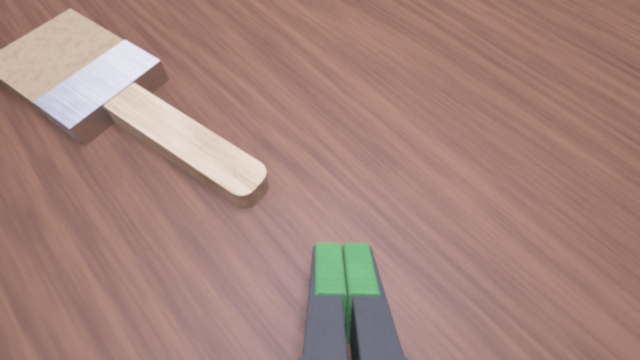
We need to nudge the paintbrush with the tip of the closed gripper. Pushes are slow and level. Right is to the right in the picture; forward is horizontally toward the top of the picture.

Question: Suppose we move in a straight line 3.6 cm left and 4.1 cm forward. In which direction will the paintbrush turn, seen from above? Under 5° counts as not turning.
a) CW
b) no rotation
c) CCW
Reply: b

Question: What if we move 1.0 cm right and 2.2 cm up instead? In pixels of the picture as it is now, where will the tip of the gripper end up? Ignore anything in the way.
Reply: (376, 245)

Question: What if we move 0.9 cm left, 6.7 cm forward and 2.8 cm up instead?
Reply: (319, 79)

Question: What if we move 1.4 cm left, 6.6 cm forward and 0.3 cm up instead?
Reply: (307, 120)
